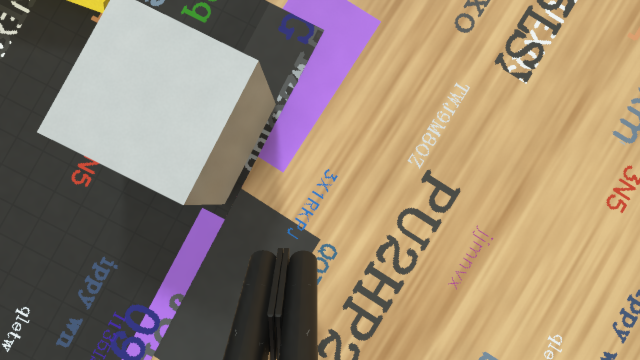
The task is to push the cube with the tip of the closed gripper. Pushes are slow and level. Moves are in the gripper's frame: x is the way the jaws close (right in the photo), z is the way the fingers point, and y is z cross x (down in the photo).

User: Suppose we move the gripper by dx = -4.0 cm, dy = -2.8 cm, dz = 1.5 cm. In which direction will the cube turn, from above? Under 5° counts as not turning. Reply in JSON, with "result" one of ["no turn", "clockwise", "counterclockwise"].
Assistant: {"result": "clockwise"}

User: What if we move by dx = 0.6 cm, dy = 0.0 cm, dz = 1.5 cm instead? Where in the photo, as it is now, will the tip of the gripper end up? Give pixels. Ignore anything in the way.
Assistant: (302, 244)
